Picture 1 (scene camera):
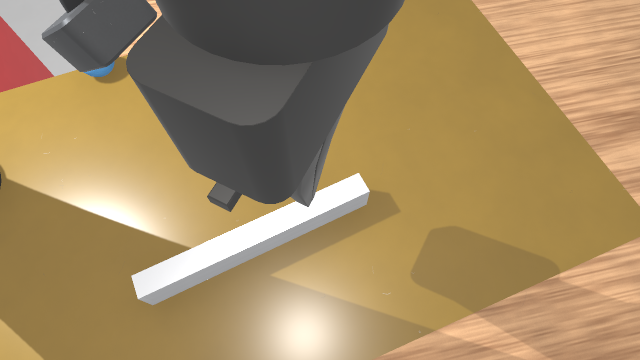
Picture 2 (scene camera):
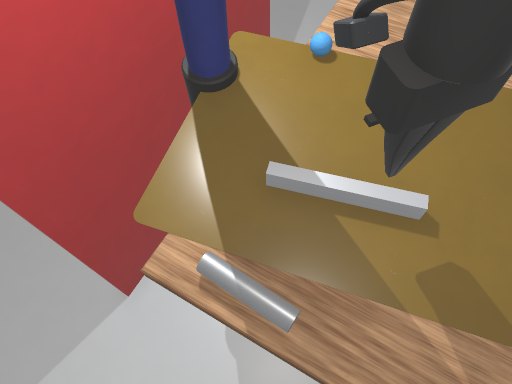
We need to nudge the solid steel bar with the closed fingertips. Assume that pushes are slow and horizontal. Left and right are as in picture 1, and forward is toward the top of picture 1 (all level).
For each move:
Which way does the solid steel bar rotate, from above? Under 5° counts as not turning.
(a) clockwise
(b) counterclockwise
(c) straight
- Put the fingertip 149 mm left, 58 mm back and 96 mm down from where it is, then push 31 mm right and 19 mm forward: c
